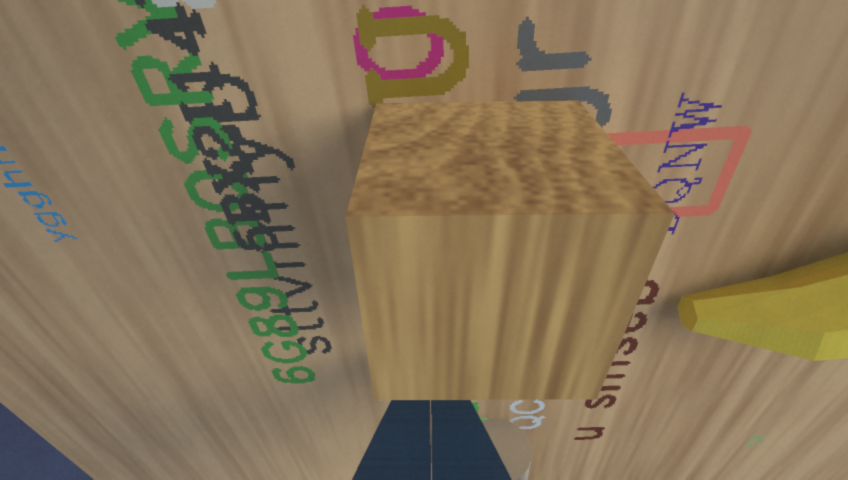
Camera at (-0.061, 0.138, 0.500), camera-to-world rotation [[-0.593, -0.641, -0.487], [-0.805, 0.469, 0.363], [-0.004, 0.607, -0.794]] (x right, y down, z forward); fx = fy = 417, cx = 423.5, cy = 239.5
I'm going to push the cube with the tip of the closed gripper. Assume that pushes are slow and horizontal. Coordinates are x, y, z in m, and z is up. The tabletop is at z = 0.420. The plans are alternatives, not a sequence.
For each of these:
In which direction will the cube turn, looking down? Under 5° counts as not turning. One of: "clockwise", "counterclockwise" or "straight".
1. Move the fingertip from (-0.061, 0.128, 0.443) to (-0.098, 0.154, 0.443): straight
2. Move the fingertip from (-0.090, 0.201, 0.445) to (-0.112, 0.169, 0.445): counterclockwise
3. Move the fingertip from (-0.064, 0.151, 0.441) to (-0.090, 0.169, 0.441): counterclockwise
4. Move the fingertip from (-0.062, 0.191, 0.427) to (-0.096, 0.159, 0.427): clockwise
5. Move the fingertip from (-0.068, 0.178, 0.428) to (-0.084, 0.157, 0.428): clockwise
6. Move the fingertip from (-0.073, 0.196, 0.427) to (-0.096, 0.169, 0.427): straight
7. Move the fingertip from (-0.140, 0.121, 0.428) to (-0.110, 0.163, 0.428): clockwise
